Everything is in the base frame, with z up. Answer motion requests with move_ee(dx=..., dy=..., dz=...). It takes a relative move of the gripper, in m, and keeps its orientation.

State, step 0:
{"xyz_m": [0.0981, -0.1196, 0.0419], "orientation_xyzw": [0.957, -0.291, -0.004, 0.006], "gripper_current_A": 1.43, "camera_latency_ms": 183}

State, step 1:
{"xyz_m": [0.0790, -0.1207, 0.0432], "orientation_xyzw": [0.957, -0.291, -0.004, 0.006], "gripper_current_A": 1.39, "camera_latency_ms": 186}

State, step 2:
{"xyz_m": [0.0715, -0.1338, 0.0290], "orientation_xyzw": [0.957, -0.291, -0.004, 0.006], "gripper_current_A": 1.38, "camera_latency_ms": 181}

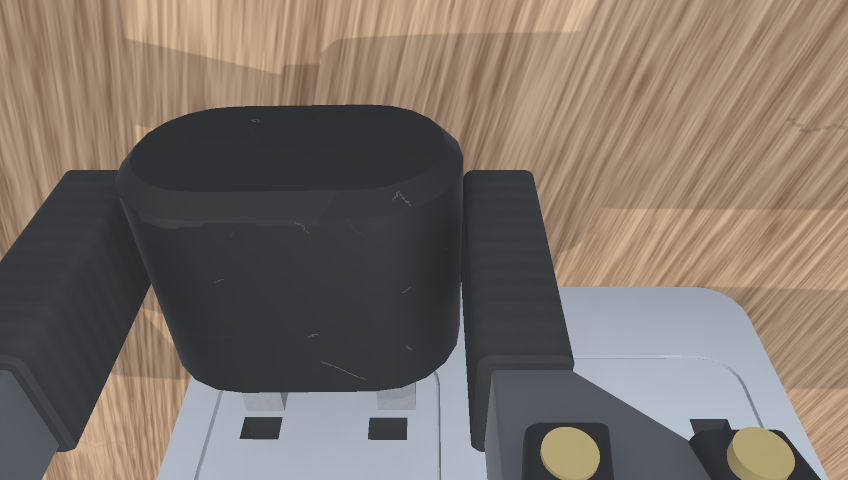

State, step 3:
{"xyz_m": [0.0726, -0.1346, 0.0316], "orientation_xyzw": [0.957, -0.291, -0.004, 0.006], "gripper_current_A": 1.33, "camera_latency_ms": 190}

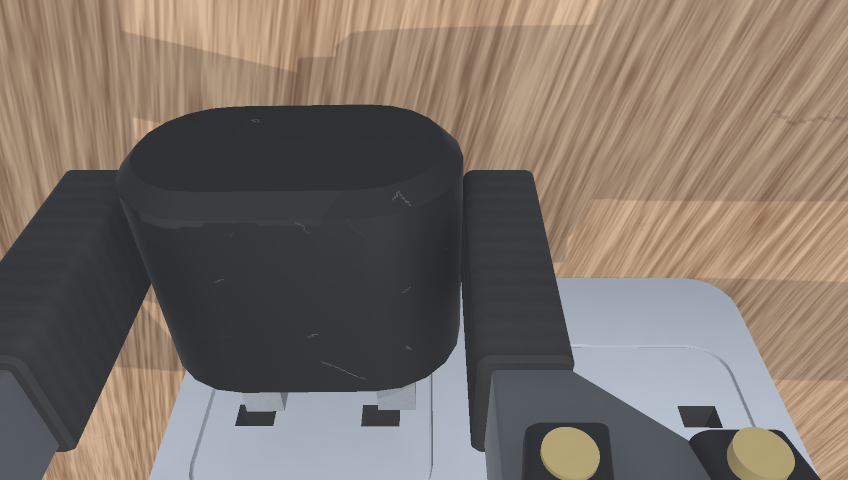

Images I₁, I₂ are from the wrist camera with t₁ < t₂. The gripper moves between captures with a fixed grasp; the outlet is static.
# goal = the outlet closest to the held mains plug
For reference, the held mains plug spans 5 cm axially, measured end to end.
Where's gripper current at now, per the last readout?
1.33 A
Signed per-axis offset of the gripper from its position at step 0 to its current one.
[-0.0255, -0.0150, -0.0103]
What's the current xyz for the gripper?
[0.0726, -0.1346, 0.0316]
